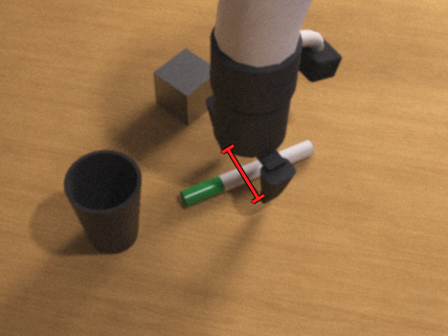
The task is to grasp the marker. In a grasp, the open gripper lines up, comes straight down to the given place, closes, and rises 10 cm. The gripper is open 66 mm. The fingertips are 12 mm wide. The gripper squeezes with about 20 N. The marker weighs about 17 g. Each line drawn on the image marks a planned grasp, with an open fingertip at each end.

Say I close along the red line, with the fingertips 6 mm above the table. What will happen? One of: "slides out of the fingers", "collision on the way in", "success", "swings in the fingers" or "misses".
success
